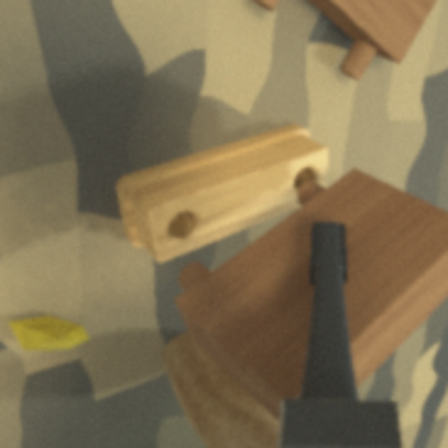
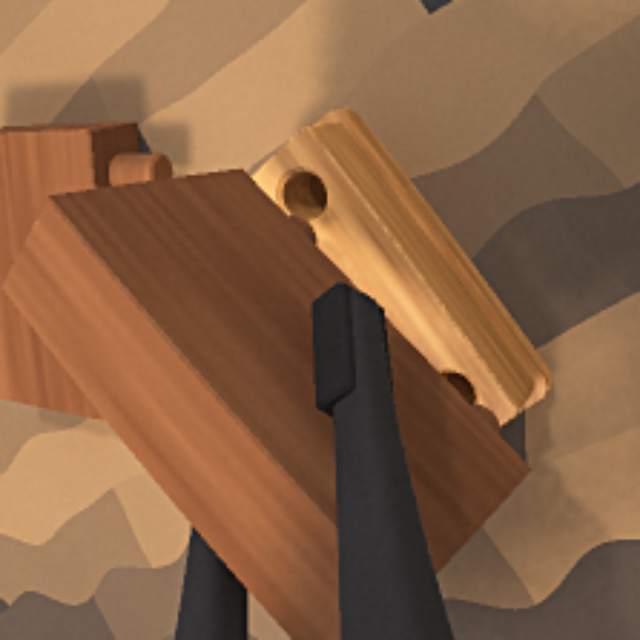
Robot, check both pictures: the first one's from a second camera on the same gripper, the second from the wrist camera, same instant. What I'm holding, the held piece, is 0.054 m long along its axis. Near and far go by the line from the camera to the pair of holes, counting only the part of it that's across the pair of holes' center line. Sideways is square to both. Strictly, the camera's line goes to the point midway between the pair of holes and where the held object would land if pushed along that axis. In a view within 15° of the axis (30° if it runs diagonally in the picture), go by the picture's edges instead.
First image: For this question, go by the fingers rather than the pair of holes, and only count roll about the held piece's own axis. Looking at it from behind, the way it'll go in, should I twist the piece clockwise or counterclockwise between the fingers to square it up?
clockwise
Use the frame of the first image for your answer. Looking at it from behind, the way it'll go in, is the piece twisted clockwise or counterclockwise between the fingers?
counterclockwise
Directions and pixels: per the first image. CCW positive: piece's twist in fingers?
+11°
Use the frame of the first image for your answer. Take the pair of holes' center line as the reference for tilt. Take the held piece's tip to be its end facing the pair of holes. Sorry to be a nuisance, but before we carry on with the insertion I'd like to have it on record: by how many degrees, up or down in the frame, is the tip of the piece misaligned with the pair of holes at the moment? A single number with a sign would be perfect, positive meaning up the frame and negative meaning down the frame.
-5°
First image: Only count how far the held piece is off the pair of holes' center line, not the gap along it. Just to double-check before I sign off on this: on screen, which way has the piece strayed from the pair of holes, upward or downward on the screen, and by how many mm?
Downward, 6.2 mm
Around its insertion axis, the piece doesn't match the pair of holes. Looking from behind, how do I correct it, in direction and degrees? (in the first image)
Clockwise by 11°
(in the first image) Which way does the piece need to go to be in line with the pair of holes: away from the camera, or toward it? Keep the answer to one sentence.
It needs to go away from the camera.
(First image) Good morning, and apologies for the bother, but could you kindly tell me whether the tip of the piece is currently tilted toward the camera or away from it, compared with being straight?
Toward
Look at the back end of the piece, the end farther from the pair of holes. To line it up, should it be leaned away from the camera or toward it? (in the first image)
Toward it
